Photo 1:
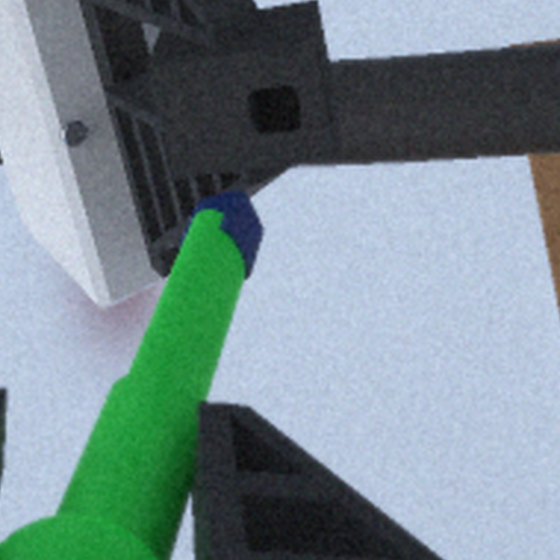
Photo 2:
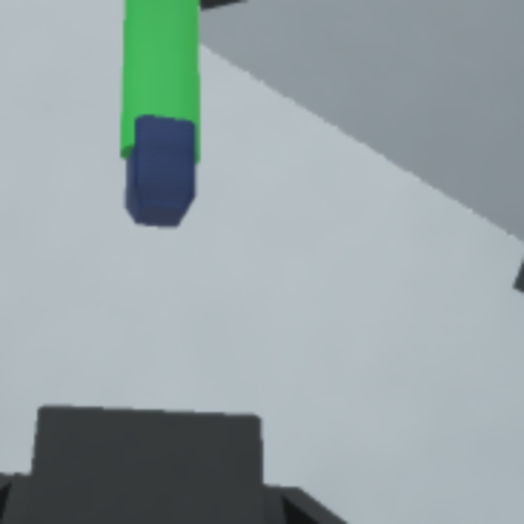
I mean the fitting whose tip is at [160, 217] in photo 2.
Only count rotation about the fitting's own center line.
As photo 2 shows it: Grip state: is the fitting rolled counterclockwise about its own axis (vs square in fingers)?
no
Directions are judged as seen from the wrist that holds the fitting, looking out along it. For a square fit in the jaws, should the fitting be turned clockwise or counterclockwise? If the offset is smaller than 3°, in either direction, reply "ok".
clockwise
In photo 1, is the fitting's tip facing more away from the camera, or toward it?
away
